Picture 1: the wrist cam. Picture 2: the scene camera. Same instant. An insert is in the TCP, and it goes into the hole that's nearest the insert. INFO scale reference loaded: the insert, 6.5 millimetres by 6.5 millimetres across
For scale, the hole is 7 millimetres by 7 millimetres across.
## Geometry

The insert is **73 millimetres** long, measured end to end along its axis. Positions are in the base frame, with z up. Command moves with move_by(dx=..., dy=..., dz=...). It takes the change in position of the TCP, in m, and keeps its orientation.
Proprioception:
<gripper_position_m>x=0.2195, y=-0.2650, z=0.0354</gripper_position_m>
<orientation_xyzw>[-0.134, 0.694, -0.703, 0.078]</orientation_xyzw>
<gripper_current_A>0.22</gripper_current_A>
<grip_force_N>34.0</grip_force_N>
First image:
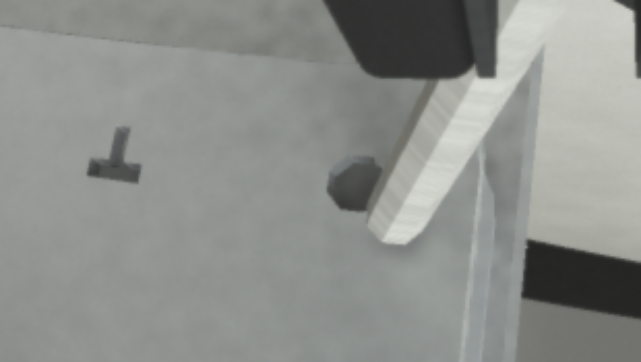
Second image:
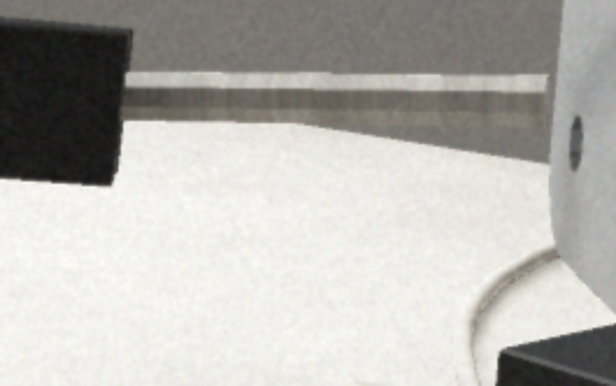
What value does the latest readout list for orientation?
[-0.134, 0.694, -0.703, 0.078]
